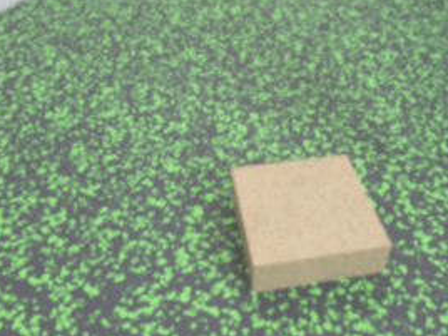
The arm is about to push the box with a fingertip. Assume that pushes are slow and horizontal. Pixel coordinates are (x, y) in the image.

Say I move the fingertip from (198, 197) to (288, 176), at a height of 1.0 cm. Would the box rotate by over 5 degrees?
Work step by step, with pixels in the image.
In the image, it goes mostly right.
The center of mass is at (303, 217).
The push's line passes above the center of mass.
Pushing right, above the center of mass, turns it clockwise.
Answer: Yes
